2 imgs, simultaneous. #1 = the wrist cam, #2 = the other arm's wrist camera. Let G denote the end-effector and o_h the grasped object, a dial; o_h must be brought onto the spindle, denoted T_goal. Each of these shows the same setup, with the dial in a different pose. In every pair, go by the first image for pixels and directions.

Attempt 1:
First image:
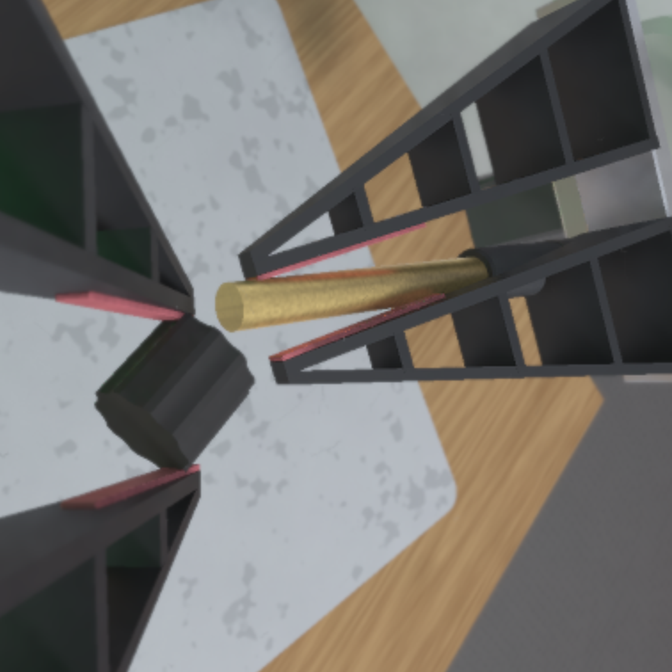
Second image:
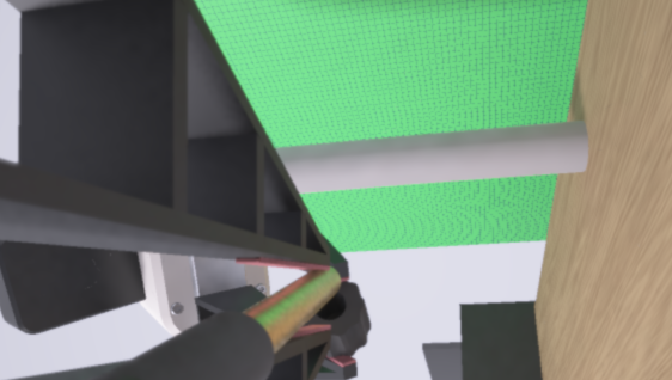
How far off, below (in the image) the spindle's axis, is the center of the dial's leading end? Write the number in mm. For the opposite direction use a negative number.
7.2
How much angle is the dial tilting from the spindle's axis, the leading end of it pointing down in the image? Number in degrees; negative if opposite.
-35
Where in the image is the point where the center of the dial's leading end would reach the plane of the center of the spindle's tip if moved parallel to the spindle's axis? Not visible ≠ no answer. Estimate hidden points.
(235, 350)
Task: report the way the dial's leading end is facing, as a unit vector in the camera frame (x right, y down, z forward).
[0.55, -0.68, 0.48]

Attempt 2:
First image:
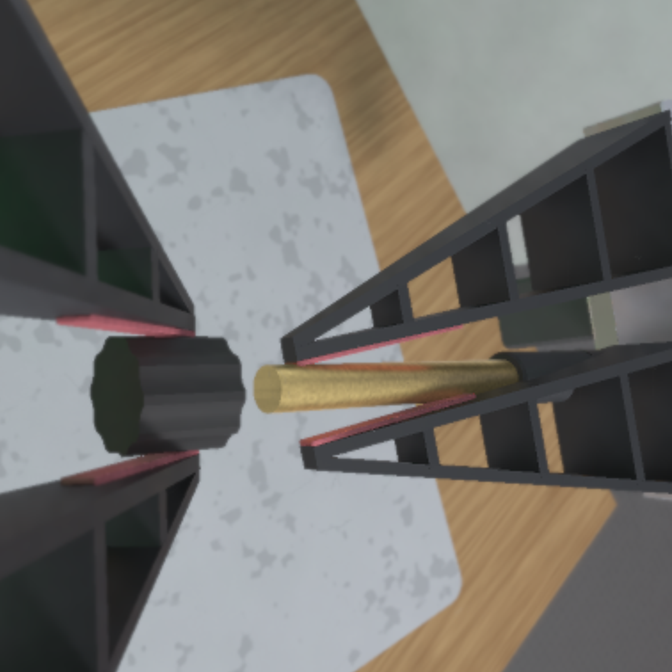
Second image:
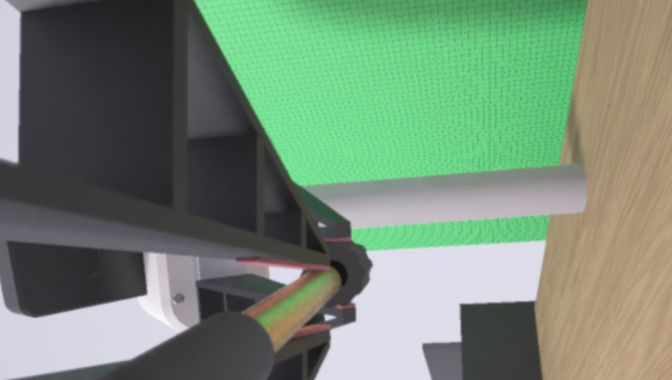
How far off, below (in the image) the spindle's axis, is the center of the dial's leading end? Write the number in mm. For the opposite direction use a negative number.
0.0
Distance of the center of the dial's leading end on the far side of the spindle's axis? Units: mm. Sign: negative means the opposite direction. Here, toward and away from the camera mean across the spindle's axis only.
0.0
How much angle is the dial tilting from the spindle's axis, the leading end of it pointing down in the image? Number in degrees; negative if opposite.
0
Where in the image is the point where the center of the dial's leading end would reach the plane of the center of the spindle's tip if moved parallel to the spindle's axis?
(266, 389)
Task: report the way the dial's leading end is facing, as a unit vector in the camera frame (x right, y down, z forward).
[0.81, -0.01, 0.59]

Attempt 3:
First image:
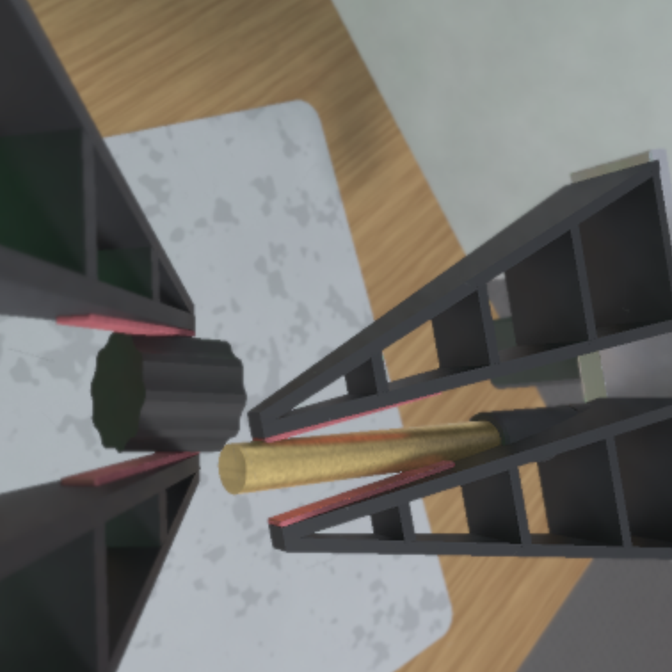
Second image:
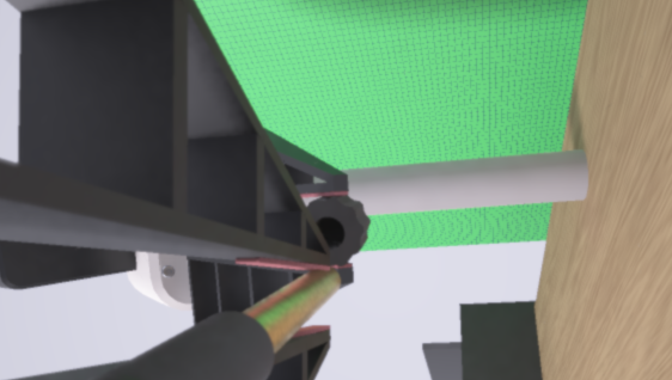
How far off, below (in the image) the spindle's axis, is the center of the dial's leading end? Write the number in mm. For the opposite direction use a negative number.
-11.9
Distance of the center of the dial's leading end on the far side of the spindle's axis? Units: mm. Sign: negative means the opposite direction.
0.4
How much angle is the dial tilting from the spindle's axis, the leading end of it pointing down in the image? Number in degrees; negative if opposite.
4
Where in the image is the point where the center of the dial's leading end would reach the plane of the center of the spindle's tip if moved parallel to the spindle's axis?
(225, 394)
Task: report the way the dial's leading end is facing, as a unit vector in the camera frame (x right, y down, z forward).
[0.80, 0.06, 0.60]
